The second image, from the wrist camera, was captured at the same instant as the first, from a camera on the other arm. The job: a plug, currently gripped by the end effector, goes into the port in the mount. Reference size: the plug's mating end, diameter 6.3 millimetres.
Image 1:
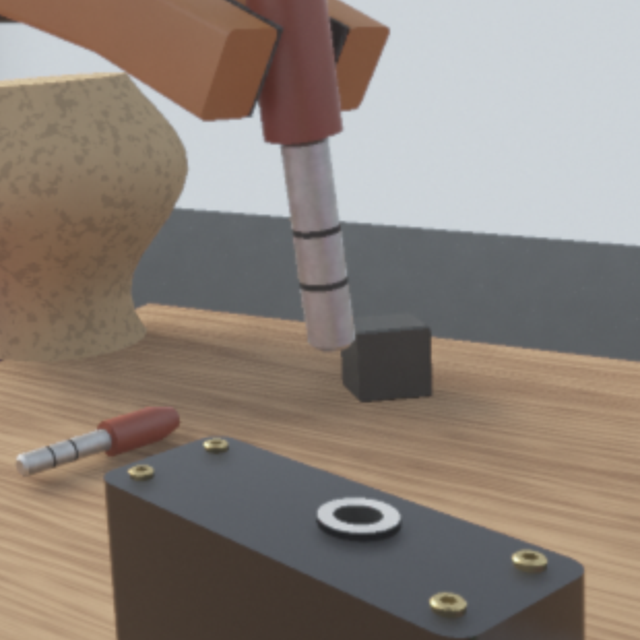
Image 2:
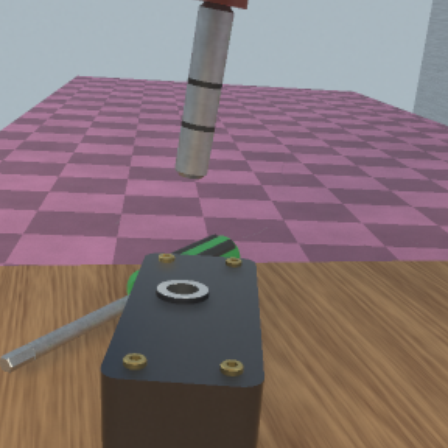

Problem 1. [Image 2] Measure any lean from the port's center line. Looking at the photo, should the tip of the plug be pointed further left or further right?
It should be pointed further right.

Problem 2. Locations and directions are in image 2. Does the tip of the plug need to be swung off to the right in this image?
Yes.

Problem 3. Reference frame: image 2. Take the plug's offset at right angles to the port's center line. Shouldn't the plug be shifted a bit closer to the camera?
No
